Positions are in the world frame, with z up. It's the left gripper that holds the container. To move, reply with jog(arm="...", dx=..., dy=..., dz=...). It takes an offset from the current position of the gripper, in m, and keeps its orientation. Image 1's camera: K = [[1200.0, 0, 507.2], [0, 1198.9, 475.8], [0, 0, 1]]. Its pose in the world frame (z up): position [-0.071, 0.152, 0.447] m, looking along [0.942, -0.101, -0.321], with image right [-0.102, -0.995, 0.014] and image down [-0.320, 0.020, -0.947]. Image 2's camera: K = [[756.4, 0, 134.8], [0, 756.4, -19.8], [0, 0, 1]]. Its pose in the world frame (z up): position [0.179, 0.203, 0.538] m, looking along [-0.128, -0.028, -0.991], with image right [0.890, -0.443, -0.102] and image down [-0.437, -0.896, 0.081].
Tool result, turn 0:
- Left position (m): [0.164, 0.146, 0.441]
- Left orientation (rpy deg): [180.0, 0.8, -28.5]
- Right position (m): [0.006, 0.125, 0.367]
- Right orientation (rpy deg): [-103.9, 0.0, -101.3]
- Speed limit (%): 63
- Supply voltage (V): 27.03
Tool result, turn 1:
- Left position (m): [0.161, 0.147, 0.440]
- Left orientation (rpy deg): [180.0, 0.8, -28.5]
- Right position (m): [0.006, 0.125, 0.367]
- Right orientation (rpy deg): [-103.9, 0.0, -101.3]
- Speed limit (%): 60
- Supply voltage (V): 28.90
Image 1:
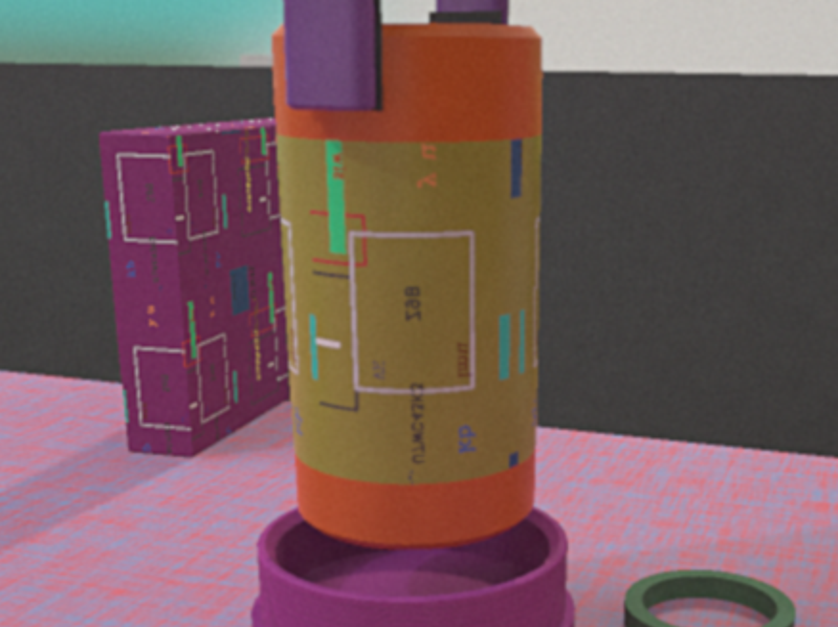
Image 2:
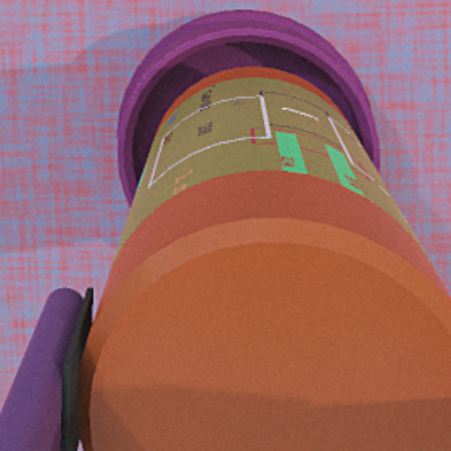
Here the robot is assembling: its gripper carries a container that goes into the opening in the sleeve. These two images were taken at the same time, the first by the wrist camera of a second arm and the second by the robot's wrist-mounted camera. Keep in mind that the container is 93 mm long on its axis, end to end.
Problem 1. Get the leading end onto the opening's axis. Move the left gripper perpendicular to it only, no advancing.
jog(arm="left", dx=-0.001, dy=0.001, dz=0.000)
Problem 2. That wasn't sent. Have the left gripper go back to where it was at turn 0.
jog(arm="left", dx=0.003, dy=-0.001, dz=0.001)
